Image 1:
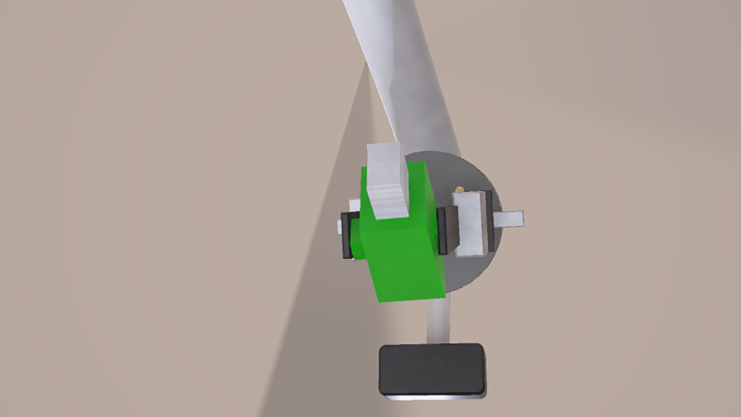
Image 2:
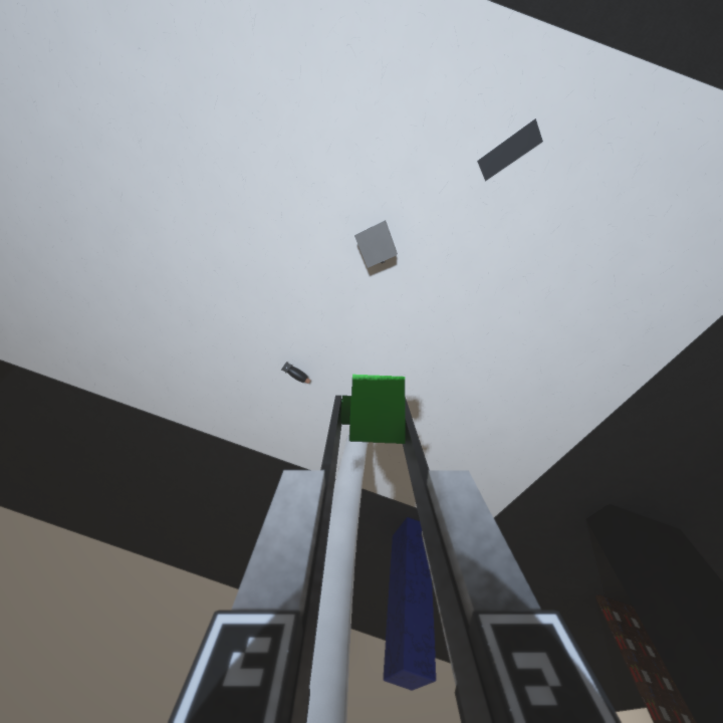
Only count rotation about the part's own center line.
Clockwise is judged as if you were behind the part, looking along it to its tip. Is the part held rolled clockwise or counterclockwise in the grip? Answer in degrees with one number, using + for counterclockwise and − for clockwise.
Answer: -2.4
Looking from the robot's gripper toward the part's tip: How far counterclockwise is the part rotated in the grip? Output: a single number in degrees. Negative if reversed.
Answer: -2.4
